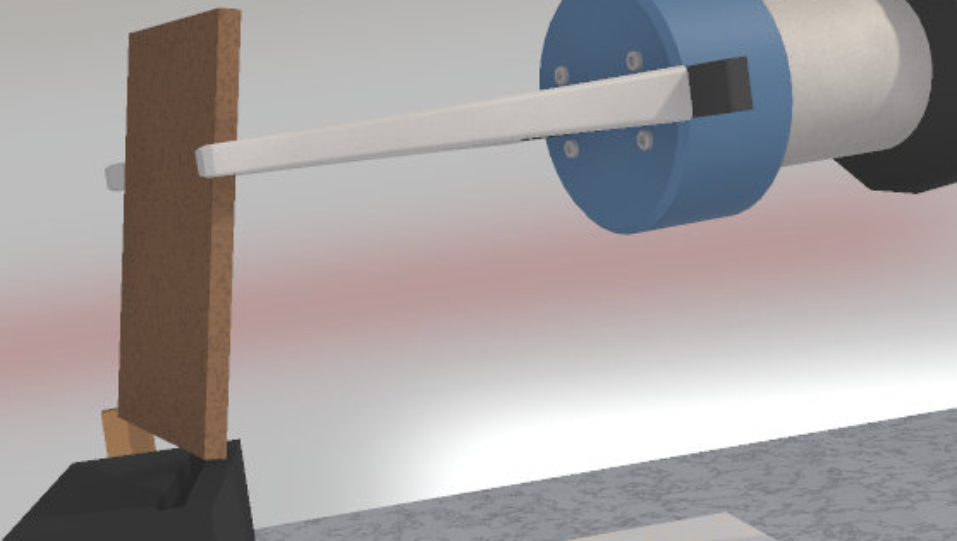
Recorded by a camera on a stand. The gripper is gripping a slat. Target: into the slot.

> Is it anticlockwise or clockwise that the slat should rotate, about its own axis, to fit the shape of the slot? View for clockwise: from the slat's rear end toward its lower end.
Clockwise
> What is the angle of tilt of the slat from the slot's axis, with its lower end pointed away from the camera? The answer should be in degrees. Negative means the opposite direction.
0
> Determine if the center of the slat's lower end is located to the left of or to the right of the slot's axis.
Left
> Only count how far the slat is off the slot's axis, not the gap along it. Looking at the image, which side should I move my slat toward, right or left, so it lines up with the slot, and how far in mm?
Right, 2.5 mm
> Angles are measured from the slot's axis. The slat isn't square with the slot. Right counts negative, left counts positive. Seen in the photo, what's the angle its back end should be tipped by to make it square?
10°
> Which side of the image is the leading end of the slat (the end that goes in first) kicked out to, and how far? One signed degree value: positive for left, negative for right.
10°
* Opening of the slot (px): x=185, y=476
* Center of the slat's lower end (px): x=167, y=436
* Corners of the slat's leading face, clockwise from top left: x=117, y=417, x=136, y=417, x=226, y=459, x=204, y=460
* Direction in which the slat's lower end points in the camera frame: [-0.04, 1.00, 0.06]
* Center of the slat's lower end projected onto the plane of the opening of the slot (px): x=174, y=478
